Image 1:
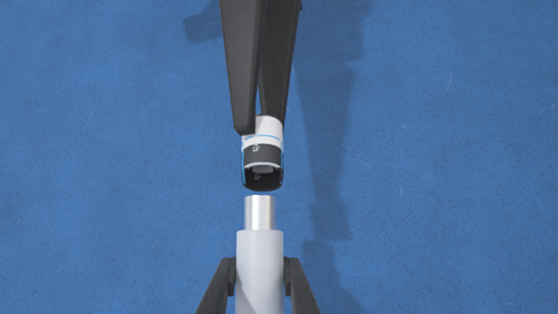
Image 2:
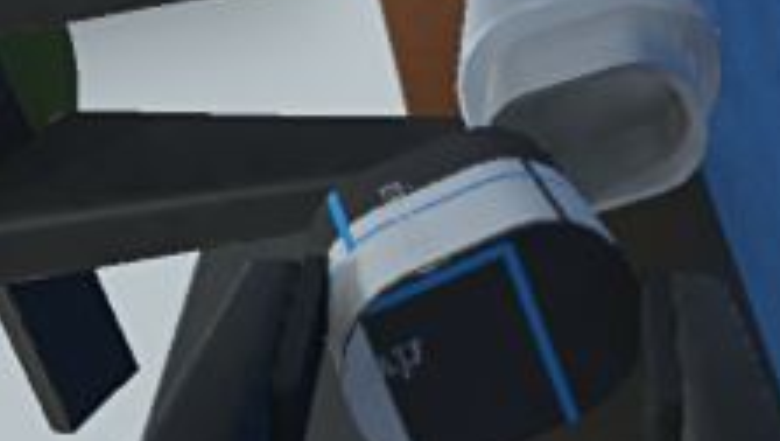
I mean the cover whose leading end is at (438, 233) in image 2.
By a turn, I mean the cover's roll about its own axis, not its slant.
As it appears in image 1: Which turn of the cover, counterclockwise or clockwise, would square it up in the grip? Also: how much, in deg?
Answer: 22 deg counterclockwise

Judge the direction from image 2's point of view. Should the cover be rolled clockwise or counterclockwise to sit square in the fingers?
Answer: clockwise

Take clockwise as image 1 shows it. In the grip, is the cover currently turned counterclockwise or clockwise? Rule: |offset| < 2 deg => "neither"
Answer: clockwise
